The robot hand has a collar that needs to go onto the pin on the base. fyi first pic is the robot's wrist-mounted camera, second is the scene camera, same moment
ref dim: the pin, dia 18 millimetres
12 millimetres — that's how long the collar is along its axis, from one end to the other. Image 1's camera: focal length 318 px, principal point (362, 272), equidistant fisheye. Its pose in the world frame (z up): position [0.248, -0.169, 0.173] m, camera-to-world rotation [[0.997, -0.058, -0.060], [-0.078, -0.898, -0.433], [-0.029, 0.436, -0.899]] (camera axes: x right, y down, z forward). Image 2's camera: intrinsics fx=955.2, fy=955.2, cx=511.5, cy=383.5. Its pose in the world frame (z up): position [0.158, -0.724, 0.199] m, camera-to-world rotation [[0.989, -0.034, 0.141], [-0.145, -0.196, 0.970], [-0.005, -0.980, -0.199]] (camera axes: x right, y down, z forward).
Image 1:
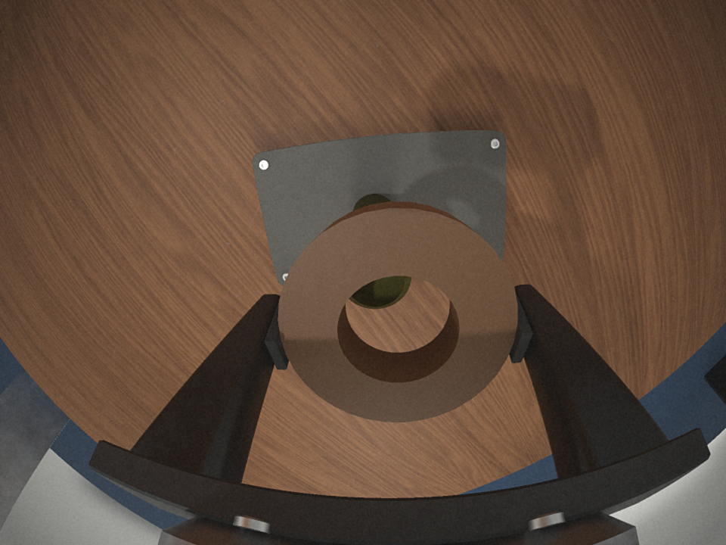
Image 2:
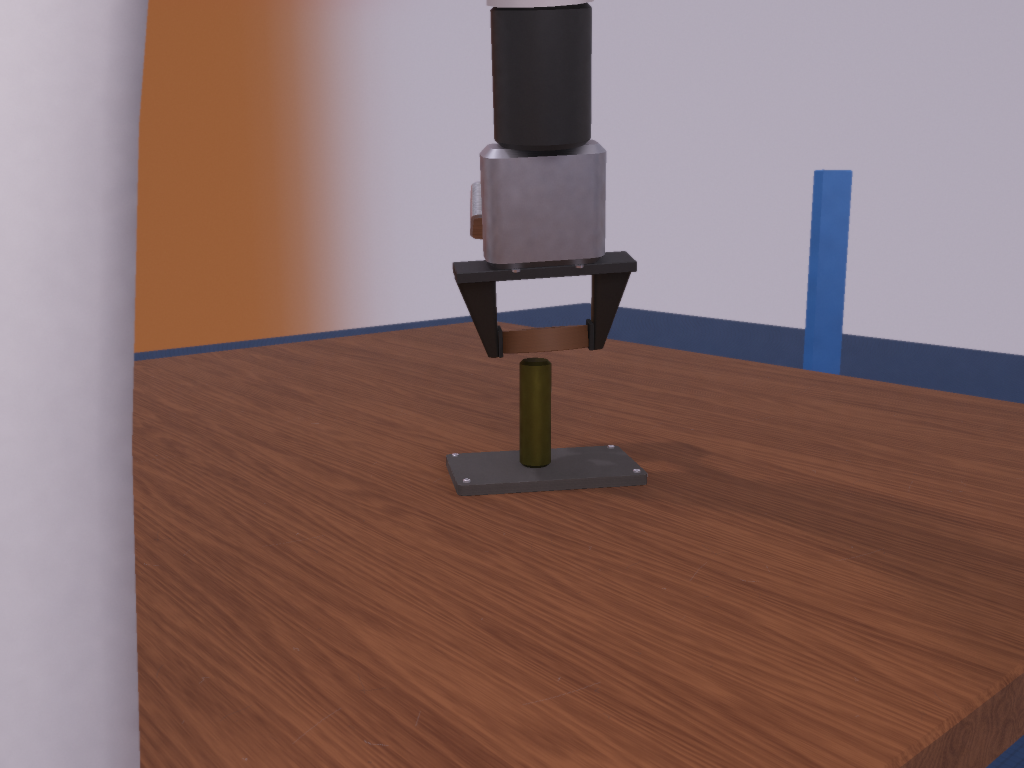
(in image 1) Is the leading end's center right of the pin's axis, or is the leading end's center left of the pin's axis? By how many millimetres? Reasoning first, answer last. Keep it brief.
Leading end at (397, 308), pin at (375, 281)
Gap along the axis ≈ 6.2 mm
Pushed straight on, it lands at (396, 294)
Its miss has a component of 20.1 px right
Scale that way ≈ 4.12 px/mm
Offset = 20.1 / 4.12 = 4.9 mm
Answer: 4.9 mm right
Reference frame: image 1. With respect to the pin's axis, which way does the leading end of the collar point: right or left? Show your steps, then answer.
Leading end at (397, 308)
10 mm back along its center line: (398, 329)
If it were straight, that would be at (400, 334)
The difference has a component of 2.3 px left
At about 4.96 px/mm, that's 2.3 / 4.96 = 0.5 mm
Its rear end leans asin(0.5 / 10) = 3° that way, so its leading end points right
Answer: right
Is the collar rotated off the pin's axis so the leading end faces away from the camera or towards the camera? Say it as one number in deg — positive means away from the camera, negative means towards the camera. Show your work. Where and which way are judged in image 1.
If it were straight, the collar would be seen about 33° from end-on
It's seen about 25° from end-on
Its rear end leans 33 - 25 = 8° towards the camera, so its leading end points away from the camera
Answer: 8
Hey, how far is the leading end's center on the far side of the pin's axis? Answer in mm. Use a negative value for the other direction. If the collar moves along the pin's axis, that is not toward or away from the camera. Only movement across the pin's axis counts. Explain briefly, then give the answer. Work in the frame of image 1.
Image 1: leading end at (397, 308), pin at (375, 281)
Image 2: leading end at (545, 349), pin at (535, 359)
Let g be the gap along the axis, d the offset away from image 1's camera, and s the offset to the right in image 1
s ≈ 4.9 mm
In image 1 it looks 6.2 mm out along the axis: 0.46 g + 0.88 d - 0.06 s = 6.2
In image 2 it looks 5.6 mm out along the axis: 0.98 g - 0.17 d + 0.03 s = 5.6
Solving: g = 6.3 mm, d = 4.1 mm
Answer: 4.1
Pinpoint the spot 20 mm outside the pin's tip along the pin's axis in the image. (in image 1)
(375, 331)
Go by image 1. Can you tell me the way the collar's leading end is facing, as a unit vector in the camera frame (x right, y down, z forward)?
[0.09, -0.32, 0.94]
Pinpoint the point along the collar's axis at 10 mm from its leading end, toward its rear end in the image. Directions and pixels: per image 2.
(544, 331)
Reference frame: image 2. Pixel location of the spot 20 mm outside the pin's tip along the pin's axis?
(535, 324)
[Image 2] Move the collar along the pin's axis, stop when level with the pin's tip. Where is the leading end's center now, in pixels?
(545, 360)
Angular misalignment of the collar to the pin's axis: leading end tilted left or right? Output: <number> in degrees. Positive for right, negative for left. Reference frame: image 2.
4
